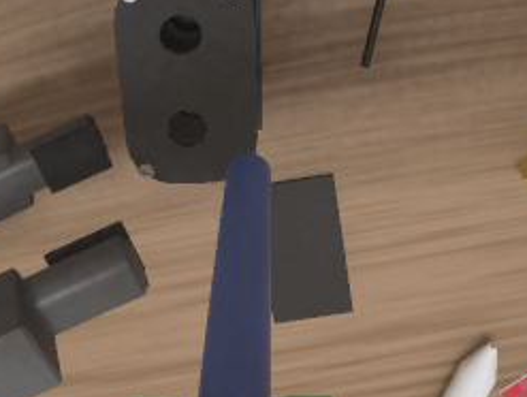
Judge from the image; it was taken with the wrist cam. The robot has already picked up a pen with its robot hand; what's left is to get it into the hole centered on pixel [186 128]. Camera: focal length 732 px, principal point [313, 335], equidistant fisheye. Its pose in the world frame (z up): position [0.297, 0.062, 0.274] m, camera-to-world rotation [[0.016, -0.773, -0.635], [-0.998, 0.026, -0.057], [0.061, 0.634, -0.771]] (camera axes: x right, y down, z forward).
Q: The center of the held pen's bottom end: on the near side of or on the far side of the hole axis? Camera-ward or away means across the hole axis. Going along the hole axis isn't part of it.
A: Near side

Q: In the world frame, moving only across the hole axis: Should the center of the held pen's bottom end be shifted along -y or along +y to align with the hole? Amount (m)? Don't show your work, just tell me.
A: +y, 0.019 m

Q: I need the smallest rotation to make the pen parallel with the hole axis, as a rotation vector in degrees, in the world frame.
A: [1, -3, 0]

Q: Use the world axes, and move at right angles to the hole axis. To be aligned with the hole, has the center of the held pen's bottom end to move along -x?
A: Yes

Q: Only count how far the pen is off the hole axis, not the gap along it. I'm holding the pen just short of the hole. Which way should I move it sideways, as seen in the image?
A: Left.

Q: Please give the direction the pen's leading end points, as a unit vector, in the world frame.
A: [-0.06, -0.01, -1.00]

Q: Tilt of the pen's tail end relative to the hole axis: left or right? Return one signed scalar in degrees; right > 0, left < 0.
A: -1

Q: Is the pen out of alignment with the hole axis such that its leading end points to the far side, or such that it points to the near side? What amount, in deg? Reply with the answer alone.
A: Far side, 3°
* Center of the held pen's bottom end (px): [250, 150]
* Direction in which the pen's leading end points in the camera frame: [-0.05, -0.59, 0.81]
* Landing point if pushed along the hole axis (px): [252, 110]
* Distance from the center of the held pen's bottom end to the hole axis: 0.020 m
